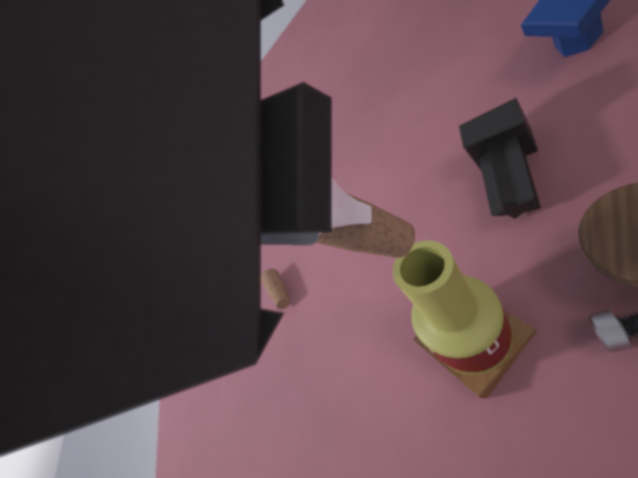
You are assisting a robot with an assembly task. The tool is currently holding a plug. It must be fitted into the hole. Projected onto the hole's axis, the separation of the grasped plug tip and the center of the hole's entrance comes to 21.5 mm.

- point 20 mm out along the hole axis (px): (404, 241)
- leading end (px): (401, 239)
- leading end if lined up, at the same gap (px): (403, 239)
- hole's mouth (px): (421, 266)
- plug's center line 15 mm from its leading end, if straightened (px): (385, 217)
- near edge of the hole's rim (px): (432, 282)
